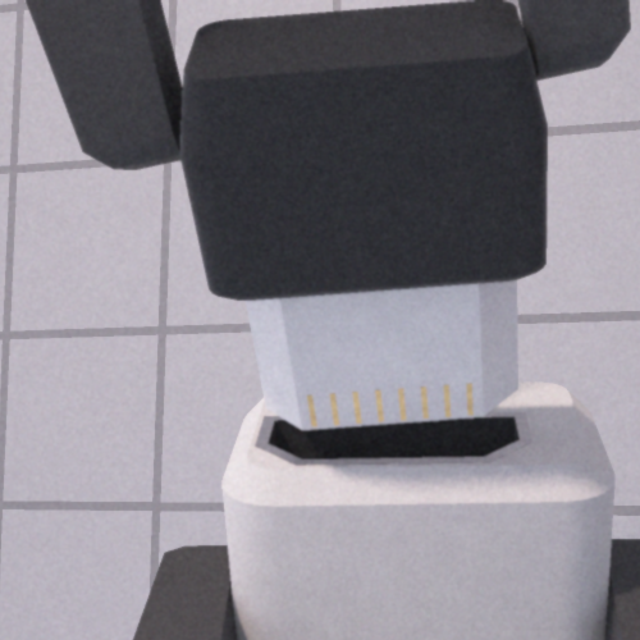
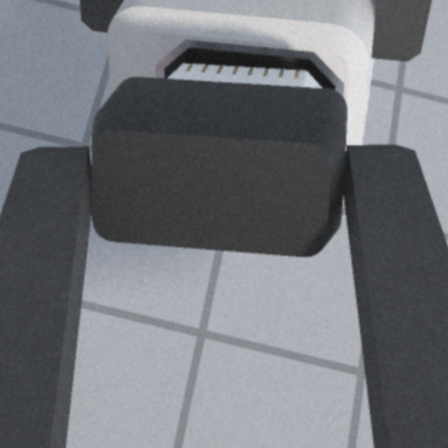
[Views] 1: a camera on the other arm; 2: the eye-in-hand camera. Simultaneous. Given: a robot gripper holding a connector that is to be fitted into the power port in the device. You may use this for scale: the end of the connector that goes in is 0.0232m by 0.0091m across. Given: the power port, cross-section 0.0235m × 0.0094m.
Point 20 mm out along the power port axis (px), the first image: (388, 226)
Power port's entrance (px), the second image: (248, 83)
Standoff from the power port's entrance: 4.3 mm
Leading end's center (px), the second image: (243, 99)
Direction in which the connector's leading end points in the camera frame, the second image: [0.13, -0.26, 0.96]
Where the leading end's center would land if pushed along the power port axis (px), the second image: (249, 83)
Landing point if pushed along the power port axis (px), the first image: (393, 438)
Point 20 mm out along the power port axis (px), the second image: (220, 168)

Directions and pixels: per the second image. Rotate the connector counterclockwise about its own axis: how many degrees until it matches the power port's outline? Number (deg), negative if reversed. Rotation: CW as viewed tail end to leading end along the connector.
-1

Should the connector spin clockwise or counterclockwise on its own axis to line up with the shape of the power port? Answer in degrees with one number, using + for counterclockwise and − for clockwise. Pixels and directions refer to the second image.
-1
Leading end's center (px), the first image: (392, 395)
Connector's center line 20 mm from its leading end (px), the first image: (371, 196)

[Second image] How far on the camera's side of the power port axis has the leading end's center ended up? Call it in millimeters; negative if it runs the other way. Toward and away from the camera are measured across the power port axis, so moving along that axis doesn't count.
0.0
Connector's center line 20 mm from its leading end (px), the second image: (224, 151)
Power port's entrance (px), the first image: (394, 438)

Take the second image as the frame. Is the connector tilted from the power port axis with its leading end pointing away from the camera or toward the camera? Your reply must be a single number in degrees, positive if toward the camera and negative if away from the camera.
-15

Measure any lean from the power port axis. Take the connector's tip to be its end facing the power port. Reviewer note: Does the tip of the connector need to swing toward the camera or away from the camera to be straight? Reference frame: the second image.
The tip needs to swing 15° toward the camera.
